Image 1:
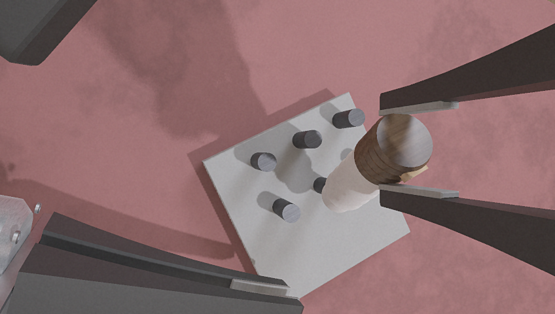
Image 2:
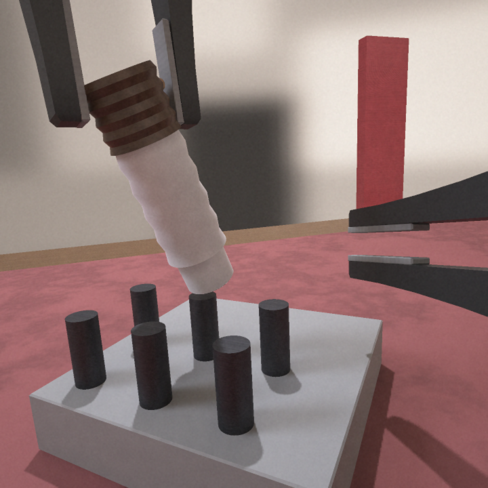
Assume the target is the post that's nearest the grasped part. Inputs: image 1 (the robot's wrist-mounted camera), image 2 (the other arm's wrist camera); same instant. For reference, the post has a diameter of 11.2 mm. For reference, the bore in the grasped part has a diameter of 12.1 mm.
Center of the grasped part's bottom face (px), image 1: x=337, y=196
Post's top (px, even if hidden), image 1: x=336, y=189
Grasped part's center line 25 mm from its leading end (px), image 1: x=353, y=183
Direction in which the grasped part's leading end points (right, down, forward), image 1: [-0.18, 0.39, 0.90]
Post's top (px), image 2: x=202, y=295
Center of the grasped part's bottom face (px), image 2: x=210, y=278
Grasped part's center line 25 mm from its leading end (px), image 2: x=186, y=226
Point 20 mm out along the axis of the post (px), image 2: x=198, y=247
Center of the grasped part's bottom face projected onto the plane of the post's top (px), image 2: x=211, y=294
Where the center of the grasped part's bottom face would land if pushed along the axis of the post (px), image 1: x=333, y=194

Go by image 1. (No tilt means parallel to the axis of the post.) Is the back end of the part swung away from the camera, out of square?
No

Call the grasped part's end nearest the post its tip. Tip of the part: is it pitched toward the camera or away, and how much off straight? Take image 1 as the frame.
Away, 9°

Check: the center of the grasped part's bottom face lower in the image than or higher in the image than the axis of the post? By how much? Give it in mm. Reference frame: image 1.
Lower, 4 mm

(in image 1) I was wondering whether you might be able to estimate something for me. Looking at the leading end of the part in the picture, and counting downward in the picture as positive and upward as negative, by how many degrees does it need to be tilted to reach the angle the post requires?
-21°

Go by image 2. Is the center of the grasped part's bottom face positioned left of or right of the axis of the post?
Right

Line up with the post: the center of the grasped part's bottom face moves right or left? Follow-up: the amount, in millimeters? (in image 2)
Left, 4 mm

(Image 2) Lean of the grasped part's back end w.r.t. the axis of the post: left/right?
Left

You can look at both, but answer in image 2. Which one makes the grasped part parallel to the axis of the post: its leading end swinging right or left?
Left
